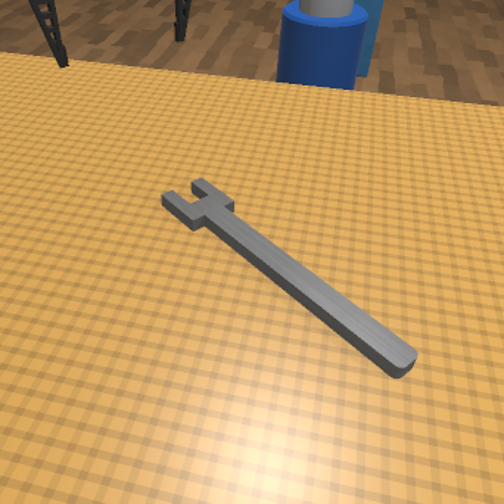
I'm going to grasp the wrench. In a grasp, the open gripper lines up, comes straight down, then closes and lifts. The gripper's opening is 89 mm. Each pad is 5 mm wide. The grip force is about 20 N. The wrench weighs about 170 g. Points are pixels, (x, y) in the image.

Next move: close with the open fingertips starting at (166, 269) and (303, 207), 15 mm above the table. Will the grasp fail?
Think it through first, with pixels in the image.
Way in: clear.
Between the pads: nothing. They close 7 mm short of it.
Answer: Yes.
